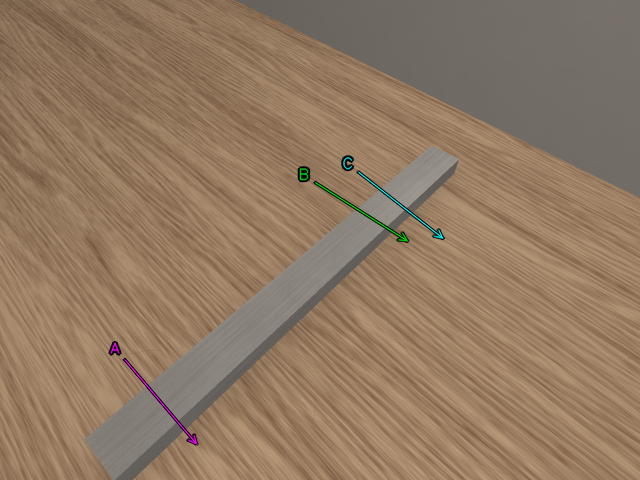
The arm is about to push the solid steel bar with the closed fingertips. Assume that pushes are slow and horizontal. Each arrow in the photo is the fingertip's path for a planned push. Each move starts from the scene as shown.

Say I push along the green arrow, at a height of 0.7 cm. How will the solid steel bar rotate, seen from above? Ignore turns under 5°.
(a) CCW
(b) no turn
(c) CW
c

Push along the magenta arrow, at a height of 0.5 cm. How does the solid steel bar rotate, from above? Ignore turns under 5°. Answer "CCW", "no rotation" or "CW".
CCW
